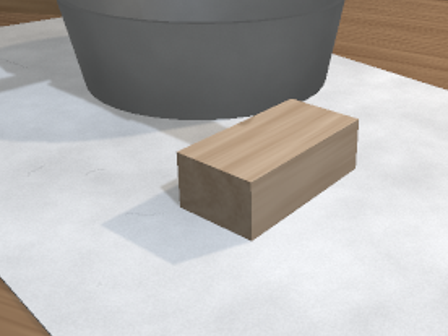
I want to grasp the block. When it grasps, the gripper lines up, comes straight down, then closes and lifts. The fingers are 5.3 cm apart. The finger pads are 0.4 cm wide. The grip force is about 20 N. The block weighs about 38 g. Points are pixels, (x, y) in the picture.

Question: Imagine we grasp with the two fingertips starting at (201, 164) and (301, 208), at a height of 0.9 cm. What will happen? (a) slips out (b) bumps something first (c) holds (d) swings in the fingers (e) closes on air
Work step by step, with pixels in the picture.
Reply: Way in: clear.
The fingers overlap it by 1.6 cm from their tips.
Width at the pads: 3.6 cm
Once gripped, the pads press on it head-on.
Weight: about 38 g
Center of mass: (274, 161), 1.7 cm horizontally from the middle of where it's gripped
The pads can hold that.
Answer: c
